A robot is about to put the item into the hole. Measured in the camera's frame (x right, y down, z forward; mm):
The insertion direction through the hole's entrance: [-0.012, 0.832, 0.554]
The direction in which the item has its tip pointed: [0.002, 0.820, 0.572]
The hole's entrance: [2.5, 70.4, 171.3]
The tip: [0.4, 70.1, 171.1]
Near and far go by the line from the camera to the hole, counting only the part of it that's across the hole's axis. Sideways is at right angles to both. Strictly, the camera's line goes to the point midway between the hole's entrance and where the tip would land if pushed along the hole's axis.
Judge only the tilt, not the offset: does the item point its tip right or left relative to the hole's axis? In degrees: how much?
Right, 1°
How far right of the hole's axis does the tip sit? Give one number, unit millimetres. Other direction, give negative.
-2.1
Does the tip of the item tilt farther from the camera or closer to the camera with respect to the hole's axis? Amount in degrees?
Farther, 1°
